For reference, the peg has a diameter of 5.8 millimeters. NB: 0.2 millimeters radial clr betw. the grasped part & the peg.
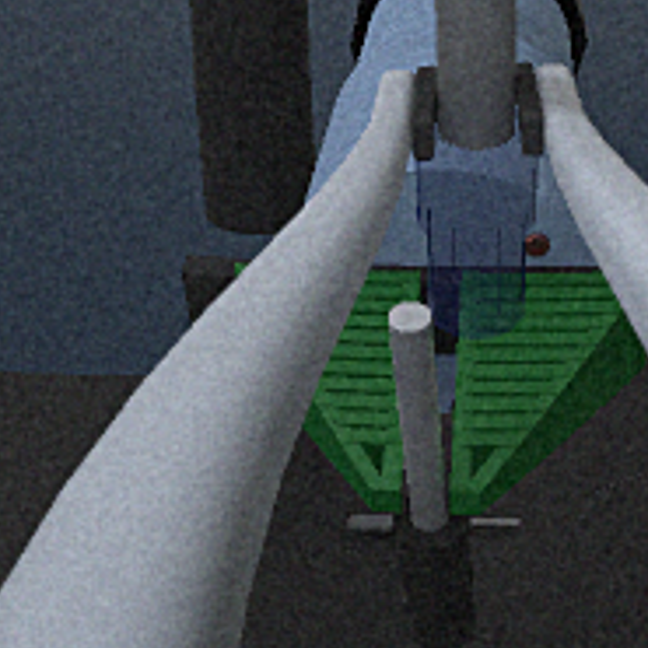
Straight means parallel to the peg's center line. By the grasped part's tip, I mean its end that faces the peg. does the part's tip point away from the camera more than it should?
no
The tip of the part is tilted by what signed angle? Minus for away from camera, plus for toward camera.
+4°
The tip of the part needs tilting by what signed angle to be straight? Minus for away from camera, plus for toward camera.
-4°
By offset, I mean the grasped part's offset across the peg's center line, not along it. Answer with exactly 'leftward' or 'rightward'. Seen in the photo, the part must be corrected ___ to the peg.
leftward
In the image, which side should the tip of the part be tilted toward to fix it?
Right
